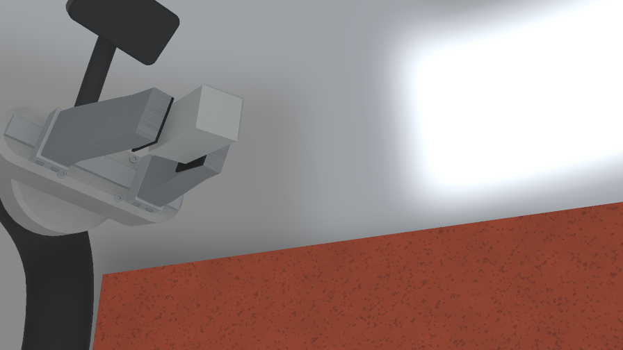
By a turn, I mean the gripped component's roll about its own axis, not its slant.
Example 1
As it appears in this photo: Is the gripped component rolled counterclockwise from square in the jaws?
yes
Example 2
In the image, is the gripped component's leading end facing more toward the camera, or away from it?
toward
